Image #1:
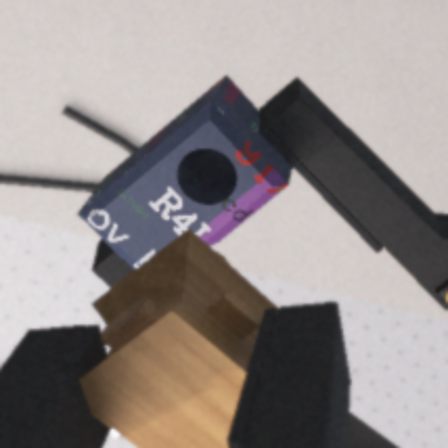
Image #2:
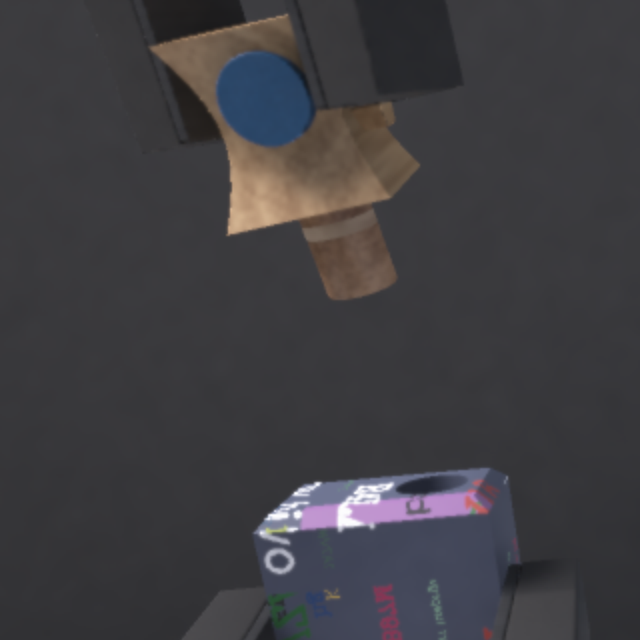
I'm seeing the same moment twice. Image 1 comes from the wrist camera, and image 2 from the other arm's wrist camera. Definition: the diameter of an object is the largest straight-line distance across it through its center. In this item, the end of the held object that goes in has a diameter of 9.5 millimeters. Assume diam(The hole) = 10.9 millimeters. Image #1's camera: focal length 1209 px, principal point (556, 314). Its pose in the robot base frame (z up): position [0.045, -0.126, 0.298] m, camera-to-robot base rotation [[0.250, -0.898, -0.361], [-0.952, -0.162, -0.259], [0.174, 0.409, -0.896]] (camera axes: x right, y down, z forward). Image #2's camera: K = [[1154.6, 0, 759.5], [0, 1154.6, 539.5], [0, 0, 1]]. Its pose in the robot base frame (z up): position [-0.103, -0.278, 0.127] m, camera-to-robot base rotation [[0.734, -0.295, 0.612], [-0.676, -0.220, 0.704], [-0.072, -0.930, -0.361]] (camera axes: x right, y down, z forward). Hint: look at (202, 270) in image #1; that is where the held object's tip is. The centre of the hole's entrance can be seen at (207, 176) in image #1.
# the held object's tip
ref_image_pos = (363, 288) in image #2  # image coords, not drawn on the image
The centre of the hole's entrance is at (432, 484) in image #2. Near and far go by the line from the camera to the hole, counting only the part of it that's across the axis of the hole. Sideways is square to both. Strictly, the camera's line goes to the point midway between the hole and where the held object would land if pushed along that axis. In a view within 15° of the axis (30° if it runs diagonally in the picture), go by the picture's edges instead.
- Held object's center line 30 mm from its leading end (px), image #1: (182, 381)
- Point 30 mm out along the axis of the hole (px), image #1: (184, 226)
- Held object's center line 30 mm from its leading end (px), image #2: (278, 58)
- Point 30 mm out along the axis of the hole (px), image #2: (398, 284)
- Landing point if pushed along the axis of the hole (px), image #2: (401, 499)
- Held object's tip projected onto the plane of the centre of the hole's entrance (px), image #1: (222, 215)
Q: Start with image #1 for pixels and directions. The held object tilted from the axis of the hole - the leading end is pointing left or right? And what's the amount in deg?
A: Left, 6°
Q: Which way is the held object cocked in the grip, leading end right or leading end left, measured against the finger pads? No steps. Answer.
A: Left
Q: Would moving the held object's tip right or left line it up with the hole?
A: Left
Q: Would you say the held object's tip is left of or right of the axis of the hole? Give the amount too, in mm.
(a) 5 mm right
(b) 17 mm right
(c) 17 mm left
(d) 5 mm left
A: a
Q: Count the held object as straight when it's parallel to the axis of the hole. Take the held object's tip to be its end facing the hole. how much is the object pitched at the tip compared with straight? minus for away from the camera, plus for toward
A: +11°
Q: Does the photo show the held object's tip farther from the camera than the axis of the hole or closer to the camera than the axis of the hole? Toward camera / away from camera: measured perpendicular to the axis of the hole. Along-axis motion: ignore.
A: Farther
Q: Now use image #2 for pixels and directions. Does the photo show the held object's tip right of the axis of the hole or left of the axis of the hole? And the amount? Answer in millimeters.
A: Left, 5 mm
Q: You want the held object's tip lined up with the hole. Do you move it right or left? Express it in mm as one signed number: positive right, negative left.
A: +5
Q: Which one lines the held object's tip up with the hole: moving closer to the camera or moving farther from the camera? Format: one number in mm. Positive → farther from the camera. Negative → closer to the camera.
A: +6
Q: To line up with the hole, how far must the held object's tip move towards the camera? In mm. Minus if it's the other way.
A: -6
